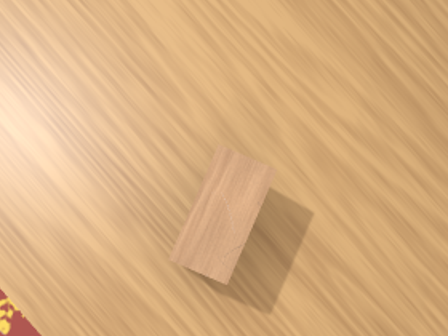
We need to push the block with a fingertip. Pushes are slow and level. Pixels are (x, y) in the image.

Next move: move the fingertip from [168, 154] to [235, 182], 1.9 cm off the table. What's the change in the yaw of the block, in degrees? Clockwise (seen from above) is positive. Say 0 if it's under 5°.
33
